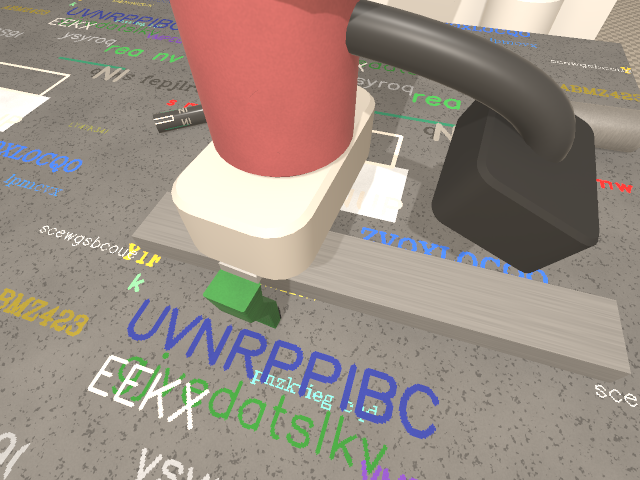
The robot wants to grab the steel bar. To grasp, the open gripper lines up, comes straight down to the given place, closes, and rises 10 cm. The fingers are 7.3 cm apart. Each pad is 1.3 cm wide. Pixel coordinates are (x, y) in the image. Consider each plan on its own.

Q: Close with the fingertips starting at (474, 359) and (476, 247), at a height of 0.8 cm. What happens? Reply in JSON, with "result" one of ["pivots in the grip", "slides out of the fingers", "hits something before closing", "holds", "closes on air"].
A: {"result": "pivots in the grip"}

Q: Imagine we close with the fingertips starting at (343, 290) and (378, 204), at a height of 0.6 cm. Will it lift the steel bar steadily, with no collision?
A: No.
